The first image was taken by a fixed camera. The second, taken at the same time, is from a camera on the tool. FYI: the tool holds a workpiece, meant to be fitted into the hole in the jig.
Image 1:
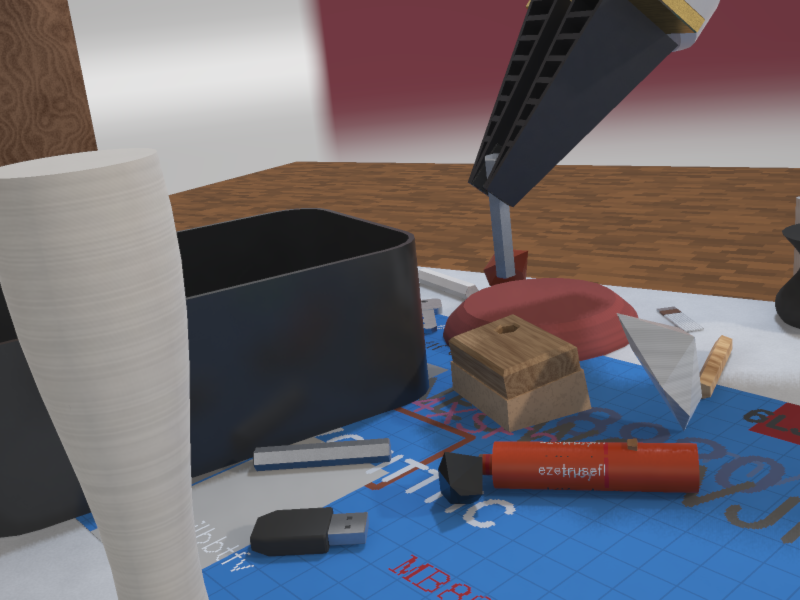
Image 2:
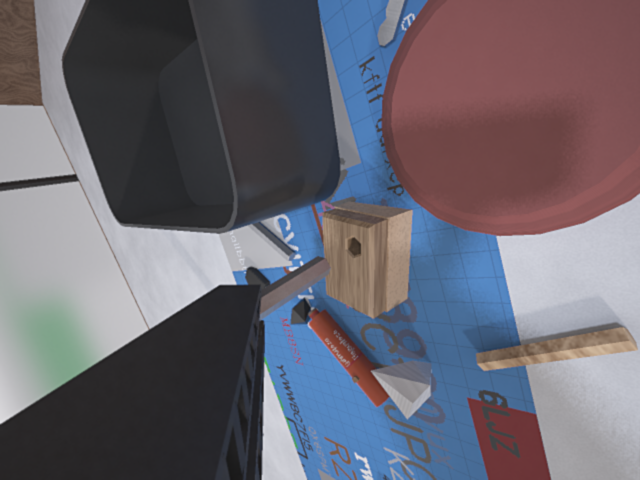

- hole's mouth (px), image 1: (507, 328)
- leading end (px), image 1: (505, 274)
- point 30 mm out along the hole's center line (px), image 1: (494, 263)
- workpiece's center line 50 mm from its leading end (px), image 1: (495, 161)
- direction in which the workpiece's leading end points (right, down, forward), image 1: [0.14, 0.89, 0.43]
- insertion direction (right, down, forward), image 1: [0.22, 0.92, 0.34]
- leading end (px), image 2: (324, 264)
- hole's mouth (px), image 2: (353, 247)
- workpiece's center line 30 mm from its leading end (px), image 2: (266, 301)
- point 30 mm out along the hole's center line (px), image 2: (305, 267)
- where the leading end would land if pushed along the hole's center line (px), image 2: (360, 248)
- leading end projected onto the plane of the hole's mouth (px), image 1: (515, 324)
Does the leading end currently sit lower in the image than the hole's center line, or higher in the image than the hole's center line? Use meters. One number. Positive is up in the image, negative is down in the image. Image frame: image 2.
-0.0020
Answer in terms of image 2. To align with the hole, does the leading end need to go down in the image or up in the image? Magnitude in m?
up, 0.0020 m
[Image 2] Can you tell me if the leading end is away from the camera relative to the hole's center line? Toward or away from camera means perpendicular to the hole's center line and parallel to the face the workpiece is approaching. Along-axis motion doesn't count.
no
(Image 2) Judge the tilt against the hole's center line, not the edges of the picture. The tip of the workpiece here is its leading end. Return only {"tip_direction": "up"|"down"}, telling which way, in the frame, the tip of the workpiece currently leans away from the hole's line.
{"tip_direction": "up"}
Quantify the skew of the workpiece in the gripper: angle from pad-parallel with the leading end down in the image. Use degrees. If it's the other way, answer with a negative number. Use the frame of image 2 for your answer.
-7
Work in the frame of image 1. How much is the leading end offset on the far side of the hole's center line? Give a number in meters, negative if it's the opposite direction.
0.0023
